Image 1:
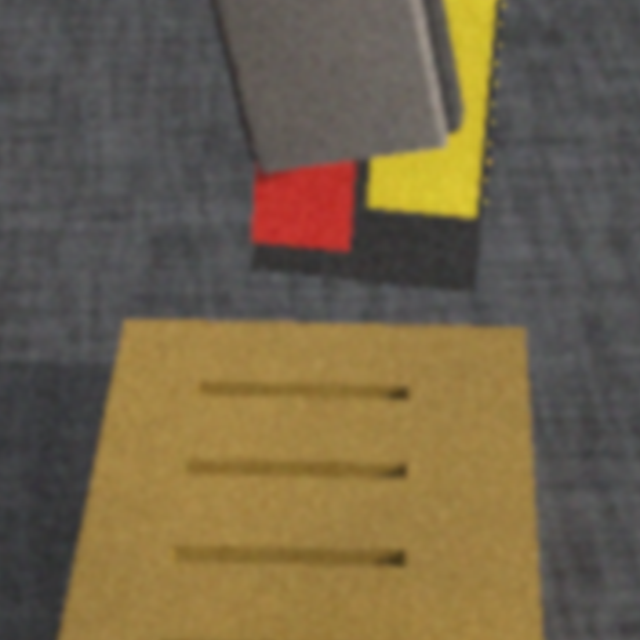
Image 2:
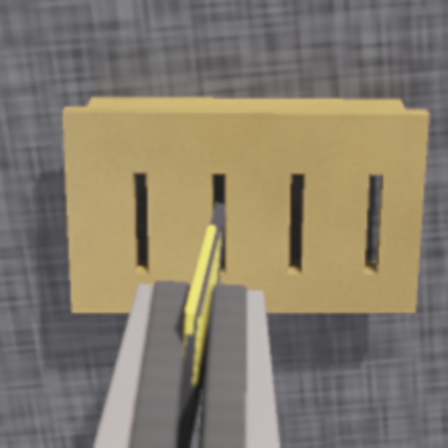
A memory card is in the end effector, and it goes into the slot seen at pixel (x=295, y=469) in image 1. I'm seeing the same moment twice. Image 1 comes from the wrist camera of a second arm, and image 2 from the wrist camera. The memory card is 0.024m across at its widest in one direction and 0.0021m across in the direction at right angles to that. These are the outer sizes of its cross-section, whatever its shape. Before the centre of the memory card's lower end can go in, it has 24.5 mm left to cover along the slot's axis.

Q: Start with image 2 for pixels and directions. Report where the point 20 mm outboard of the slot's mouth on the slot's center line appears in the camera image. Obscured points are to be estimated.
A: [214, 281]
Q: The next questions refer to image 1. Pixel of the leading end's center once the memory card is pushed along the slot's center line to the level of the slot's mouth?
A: [362, 472]
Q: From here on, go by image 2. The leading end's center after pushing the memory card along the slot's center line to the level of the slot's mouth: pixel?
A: [221, 194]
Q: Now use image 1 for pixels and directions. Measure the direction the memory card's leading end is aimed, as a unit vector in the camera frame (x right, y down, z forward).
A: [-0.07, 0.85, 0.51]
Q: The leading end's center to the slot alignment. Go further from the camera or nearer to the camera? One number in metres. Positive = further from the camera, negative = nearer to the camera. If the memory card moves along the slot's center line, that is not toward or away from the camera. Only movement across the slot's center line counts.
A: 0.001
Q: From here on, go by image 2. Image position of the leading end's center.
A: [215, 262]
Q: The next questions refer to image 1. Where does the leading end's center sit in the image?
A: [364, 278]
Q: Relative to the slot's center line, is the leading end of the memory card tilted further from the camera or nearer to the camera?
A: nearer
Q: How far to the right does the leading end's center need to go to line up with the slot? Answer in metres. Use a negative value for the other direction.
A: -0.007
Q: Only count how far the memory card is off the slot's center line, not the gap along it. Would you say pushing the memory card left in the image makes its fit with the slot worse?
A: No
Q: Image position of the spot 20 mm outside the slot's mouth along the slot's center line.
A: [294, 312]
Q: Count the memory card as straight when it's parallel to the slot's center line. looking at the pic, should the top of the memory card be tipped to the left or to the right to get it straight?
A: left
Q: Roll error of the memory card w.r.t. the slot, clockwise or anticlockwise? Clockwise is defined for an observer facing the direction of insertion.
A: clockwise
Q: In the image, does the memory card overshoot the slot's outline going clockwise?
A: Yes.
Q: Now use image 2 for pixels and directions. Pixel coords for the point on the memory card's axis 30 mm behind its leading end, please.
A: [189, 377]
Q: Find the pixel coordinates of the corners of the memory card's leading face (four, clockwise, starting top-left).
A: [215, 202], [226, 203], [216, 320], [205, 318]
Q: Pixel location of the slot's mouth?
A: [218, 224]
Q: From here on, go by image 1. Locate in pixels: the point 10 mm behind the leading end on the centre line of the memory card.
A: [370, 190]
